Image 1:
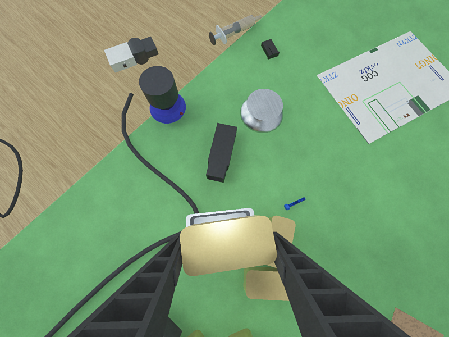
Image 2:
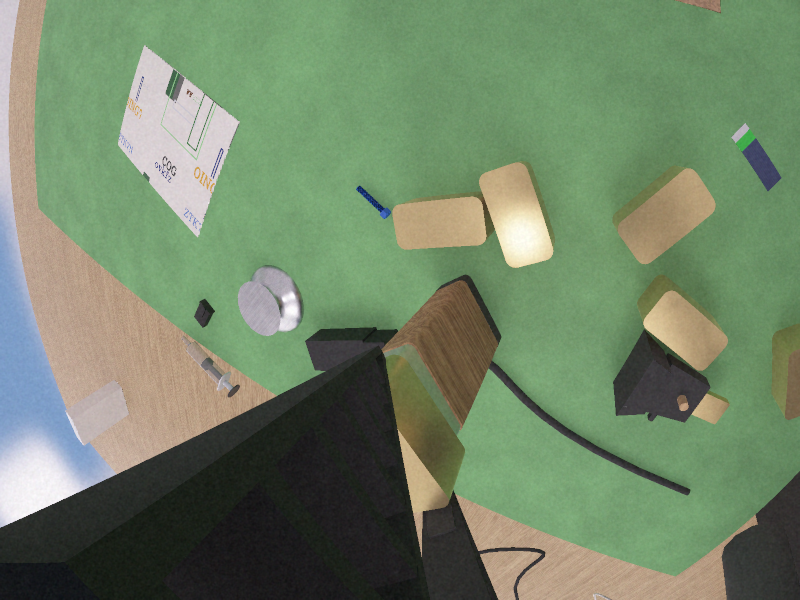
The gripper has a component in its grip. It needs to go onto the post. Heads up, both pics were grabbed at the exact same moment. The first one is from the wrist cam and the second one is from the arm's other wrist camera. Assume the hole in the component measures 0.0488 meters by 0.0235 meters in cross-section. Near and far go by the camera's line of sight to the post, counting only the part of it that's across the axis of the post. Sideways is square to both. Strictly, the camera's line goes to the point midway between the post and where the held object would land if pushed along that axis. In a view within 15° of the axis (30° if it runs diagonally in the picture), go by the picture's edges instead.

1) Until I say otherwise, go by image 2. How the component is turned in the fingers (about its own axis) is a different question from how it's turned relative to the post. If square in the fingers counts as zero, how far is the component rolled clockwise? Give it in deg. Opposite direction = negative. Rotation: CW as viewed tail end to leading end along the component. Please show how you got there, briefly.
Across its leading end, its midline runs from [373, 362] to [442, 462]
Square in the fingers, that would run from [380, 359] to [435, 464]
So it's rolled about 7° anticlockwise
Answer: -7
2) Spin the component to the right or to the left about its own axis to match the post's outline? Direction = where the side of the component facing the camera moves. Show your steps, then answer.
Across its leading end, its midline runs from [373, 362] to [442, 462]
Matched to the post, that would run from [375, 361] to [440, 463]
So it's rolled about 2° to the left
Answer: right
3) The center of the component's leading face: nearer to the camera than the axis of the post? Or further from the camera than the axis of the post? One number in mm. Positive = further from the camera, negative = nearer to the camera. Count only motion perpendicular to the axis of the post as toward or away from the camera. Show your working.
Leading end at [409, 416], post at [398, 423]
Gap along the axis ≈ 1.5 mm
Pushed straight on, it lands at [411, 413]
Its miss has a component of 14.8 px nearer to the camera
Scale that way ≈ 1.77 px/mm
Offset = 14.8 / 1.77 = 8.4 mm
Answer: -8.4
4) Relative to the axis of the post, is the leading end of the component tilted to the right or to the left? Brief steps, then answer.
Leading end at [409, 416]
10 mm back along its center line: [401, 432]
If it were straight, that would be at [399, 432]
The difference has a component of 1.5 px to the right
At about 2.76 px/mm, that's 1.5 / 2.76 = 0.5 mm
Its tail end leans asin(0.5 / 10) = 3° that way, so its leading end points to the left
Answer: left
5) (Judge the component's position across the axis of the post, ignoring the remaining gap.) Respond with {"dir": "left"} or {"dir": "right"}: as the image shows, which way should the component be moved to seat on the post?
{"dir": "left"}
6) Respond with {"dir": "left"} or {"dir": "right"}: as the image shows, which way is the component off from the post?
{"dir": "right"}
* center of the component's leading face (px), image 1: [227, 239]
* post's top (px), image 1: [221, 227]
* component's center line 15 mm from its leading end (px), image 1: [227, 242]
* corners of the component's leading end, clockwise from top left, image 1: [186, 225], [261, 214], [268, 253], [190, 265]
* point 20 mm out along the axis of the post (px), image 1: [221, 226]
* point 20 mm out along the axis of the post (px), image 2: [376, 455]
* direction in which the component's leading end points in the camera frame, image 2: [0.33, -0.35, 0.88]
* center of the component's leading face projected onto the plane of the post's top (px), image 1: [226, 239]
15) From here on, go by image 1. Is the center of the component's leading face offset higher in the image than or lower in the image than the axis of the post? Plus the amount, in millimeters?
lower, 7.7 mm
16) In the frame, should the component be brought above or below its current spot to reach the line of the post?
Above
